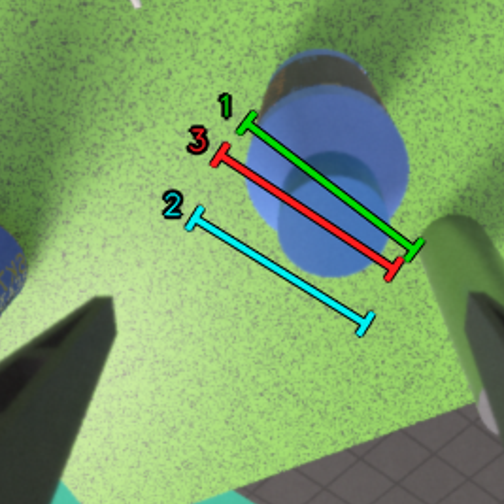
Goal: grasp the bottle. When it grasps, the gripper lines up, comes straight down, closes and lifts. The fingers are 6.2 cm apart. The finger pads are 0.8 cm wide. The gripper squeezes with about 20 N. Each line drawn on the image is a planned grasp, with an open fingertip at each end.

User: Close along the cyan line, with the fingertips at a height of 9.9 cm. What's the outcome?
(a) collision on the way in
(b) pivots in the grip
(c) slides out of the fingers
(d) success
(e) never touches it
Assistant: e
